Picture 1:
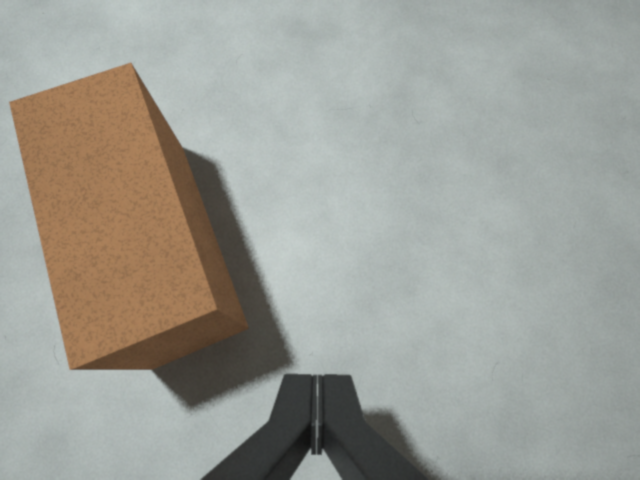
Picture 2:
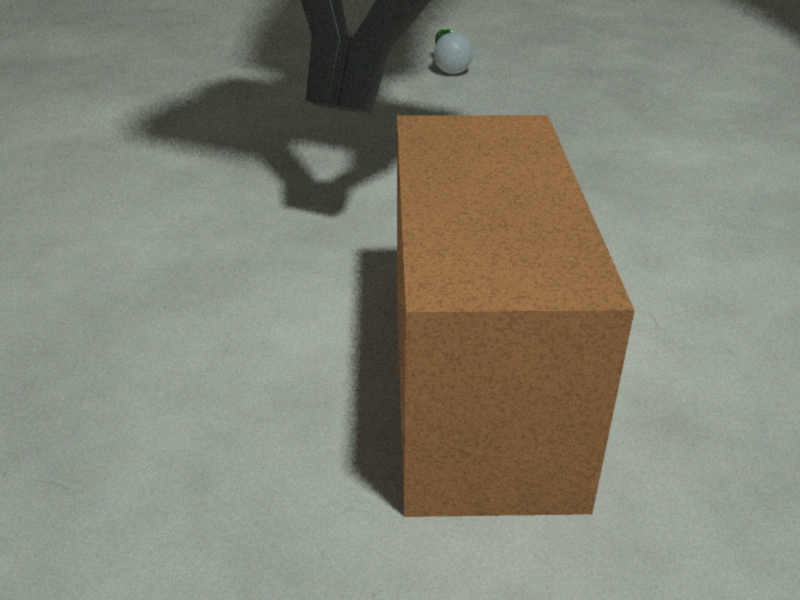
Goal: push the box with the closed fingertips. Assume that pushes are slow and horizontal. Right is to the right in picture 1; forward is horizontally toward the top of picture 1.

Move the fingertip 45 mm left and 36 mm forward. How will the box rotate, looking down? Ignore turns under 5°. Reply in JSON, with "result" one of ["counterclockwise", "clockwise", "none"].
{"result": "none"}
